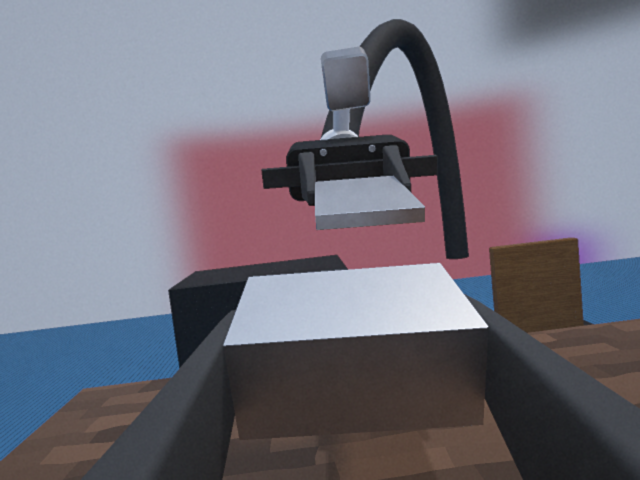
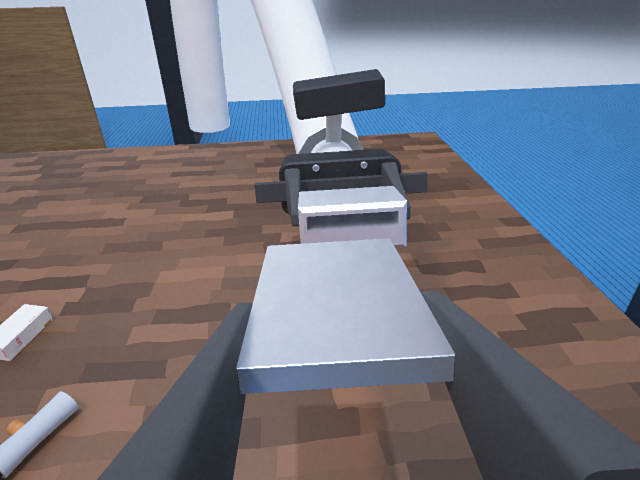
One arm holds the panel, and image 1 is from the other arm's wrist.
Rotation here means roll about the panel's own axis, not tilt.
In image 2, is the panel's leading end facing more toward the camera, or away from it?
away

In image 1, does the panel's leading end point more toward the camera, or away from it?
toward
